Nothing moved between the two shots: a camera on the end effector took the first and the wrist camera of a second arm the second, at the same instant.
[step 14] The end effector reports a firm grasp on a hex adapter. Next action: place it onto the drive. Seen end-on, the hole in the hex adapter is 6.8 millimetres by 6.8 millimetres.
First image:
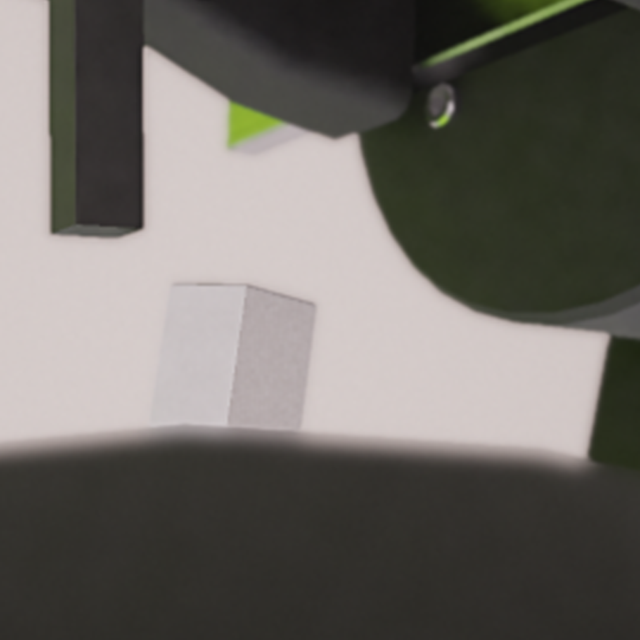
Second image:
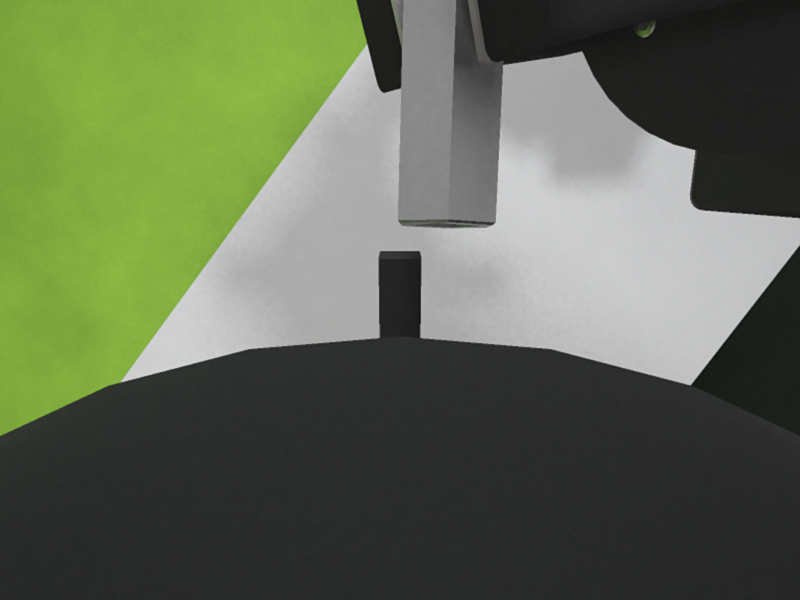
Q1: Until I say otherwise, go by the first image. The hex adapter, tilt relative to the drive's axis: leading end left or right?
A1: right
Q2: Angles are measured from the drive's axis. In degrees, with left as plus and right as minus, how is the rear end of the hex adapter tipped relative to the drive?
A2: +9°
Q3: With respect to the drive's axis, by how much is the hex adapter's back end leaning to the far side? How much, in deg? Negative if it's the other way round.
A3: -6
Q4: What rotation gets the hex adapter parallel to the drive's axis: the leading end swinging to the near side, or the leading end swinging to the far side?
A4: near side
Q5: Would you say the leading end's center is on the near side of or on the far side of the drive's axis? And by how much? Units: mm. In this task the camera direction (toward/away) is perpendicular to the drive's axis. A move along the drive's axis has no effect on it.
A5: 0.6 mm to the near side
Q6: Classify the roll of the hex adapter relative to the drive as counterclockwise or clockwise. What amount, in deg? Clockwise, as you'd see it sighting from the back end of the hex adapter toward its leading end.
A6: 27° counterclockwise
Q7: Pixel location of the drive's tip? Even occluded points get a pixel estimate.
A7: (96, 232)
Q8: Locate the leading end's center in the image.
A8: (241, 300)
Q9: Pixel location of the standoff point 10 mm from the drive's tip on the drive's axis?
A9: (98, 353)
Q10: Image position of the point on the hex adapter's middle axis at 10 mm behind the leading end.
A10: (224, 421)
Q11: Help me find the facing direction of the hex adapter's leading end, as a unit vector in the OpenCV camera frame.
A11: [0.15, -0.98, 0.16]
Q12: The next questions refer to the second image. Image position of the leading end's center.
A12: (445, 225)
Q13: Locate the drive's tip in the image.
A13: (400, 254)
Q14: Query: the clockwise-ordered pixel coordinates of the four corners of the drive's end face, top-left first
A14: (380, 250), (420, 250), (421, 259), (378, 259)
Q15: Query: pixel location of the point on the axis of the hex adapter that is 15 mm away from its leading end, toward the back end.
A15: (449, 104)
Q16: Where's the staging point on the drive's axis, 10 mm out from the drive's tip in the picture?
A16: (400, 187)
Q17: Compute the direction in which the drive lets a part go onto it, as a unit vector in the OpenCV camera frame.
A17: [0.00, 0.96, 0.29]
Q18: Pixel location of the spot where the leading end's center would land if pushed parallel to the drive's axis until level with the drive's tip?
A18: (443, 270)
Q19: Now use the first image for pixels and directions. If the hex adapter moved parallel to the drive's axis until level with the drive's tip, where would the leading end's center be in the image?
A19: (240, 229)
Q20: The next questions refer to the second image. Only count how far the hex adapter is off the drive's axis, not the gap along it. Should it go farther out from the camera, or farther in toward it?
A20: Farther out from the camera, 10.0 mm.
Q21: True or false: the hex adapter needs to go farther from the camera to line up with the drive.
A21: True
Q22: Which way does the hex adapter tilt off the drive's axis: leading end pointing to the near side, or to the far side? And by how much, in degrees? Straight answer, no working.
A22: 11° to the near side
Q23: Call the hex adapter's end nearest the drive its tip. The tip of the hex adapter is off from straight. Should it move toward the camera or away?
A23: away
